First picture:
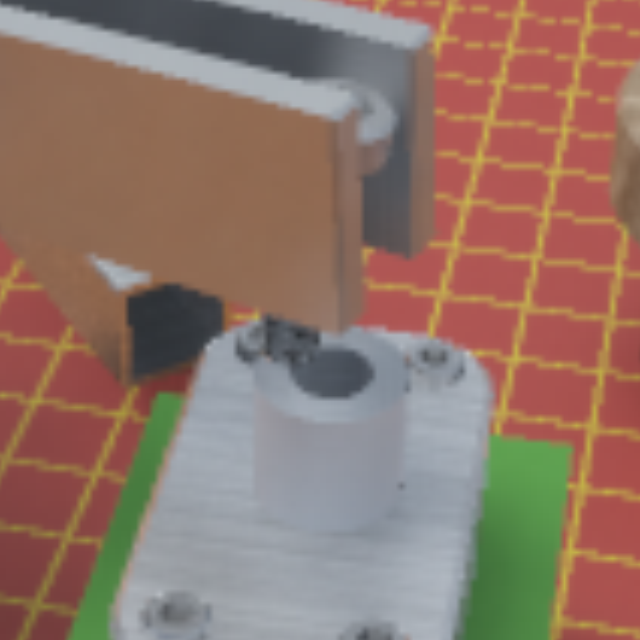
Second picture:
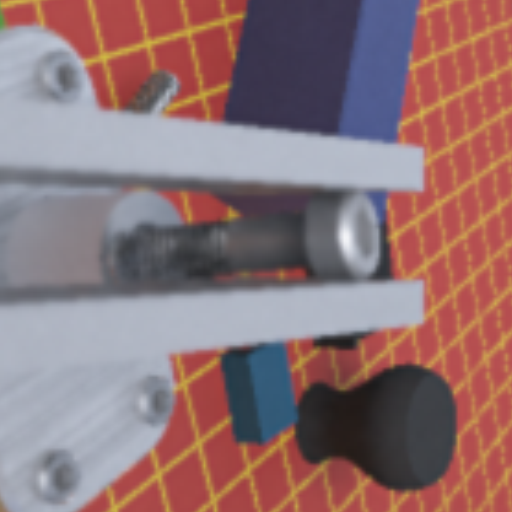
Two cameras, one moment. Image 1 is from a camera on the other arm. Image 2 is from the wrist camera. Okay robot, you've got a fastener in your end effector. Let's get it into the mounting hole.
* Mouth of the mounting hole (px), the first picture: (331, 372)
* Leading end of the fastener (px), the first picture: (286, 346)
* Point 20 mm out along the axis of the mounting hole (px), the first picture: (338, 154)
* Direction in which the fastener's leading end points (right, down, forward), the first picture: [-0.16, 0.73, 0.67]
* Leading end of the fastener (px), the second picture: (122, 258)
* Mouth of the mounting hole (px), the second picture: (147, 257)
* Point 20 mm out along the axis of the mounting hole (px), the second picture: (335, 253)
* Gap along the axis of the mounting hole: 0.0008 m
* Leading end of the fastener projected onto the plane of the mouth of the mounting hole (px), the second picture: (115, 258)
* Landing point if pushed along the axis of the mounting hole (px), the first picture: (285, 354)
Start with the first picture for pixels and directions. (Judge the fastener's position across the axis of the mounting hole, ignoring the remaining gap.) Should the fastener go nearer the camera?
Yes
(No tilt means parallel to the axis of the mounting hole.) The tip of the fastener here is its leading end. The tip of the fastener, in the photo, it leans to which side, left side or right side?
left
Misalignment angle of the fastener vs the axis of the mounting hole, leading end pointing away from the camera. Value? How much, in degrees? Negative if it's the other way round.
1
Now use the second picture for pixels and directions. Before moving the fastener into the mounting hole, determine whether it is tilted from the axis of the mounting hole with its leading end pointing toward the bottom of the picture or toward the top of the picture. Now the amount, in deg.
Down, 4°
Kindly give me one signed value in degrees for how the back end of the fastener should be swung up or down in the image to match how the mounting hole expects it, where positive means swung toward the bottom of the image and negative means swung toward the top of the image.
+4°
